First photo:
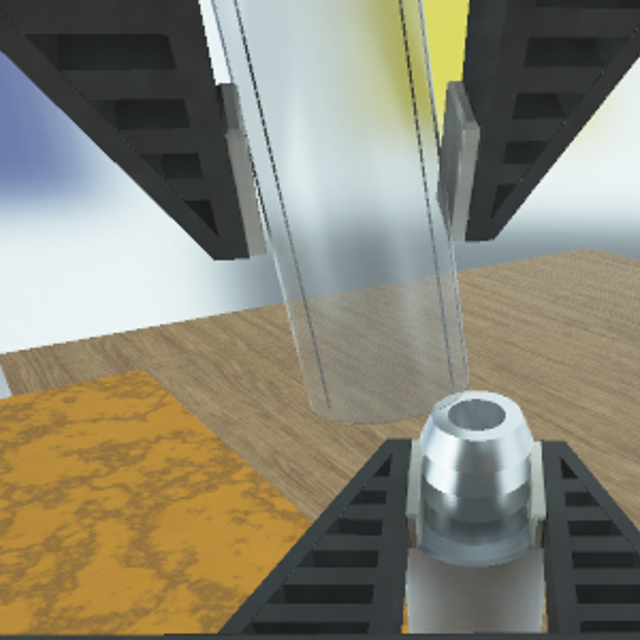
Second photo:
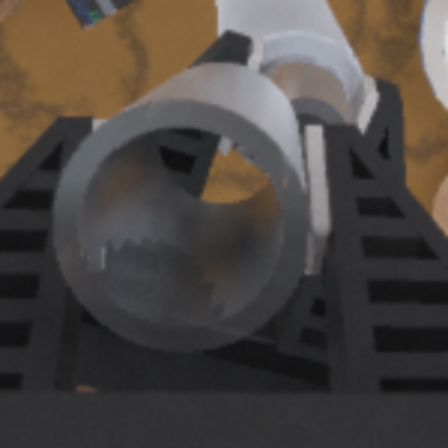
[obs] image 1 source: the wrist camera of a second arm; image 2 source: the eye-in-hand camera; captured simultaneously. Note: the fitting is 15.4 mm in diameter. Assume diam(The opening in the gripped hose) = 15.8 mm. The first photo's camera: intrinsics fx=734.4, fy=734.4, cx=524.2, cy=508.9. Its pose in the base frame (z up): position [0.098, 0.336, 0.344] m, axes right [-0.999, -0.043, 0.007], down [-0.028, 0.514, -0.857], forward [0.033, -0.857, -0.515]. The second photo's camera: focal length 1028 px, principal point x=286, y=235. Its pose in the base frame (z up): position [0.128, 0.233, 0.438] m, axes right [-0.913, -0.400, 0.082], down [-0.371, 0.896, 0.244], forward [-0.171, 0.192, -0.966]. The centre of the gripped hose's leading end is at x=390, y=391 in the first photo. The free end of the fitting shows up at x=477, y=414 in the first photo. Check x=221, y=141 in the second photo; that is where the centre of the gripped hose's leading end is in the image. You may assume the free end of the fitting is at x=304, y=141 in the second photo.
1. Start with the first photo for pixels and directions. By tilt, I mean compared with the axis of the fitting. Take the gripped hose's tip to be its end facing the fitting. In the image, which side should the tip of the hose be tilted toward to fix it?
Left
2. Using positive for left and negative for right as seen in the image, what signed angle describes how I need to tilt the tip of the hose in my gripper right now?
6.1°
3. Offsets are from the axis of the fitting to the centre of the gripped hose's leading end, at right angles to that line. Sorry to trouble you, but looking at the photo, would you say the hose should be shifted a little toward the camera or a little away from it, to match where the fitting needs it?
away
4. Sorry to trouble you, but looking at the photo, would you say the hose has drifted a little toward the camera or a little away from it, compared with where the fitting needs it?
toward
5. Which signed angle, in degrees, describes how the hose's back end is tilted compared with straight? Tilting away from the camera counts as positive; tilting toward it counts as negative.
+9.4°
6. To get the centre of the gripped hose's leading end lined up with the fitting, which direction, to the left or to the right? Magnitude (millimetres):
right, 11 mm
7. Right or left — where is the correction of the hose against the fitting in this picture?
Right
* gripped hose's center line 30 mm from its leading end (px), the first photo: x=341, y=121
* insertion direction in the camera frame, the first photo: [-0.05, 0.77, 0.64]
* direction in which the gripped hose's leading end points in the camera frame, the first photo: [0.08, 0.85, 0.52]
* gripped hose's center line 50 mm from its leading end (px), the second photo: x=183, y=224
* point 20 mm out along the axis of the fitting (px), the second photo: x=318, y=196
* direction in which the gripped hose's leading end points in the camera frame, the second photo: [0.00, -0.22, 0.98]
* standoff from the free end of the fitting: 4 mm
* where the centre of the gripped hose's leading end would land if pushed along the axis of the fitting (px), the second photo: x=220, y=131
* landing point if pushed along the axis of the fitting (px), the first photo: x=393, y=421
